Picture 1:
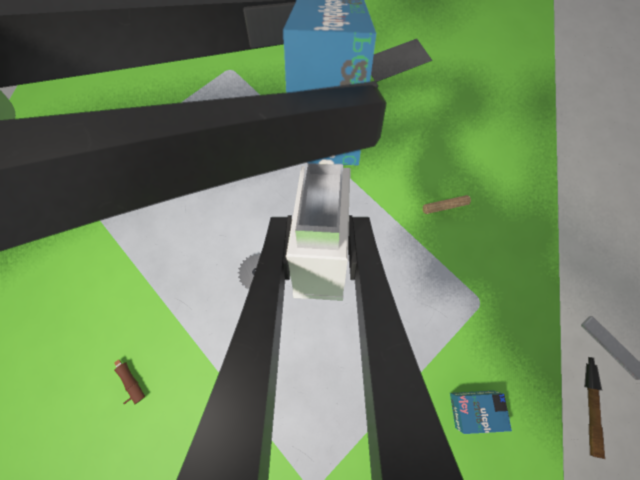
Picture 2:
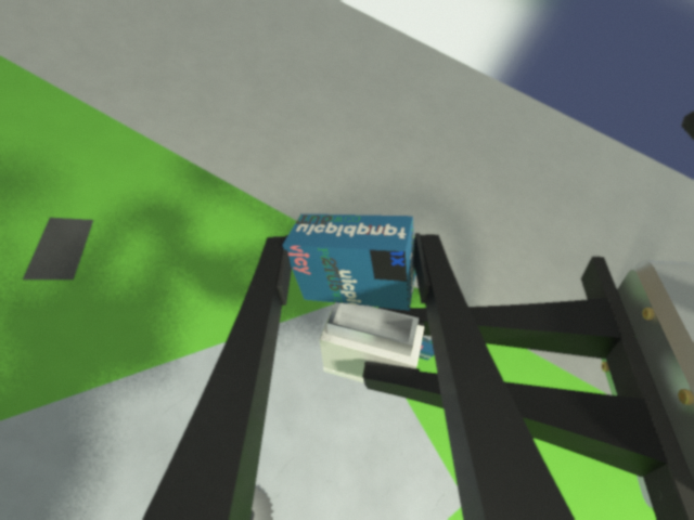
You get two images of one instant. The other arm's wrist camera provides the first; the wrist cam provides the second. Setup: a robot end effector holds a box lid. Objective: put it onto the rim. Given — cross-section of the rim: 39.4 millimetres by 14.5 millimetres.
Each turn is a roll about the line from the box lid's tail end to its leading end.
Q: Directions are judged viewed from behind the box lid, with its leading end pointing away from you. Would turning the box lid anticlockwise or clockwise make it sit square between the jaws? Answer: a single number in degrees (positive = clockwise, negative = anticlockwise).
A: -15
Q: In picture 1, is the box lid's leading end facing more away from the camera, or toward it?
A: Away
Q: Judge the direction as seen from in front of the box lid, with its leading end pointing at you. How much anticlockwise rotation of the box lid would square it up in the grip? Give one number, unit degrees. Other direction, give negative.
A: -15
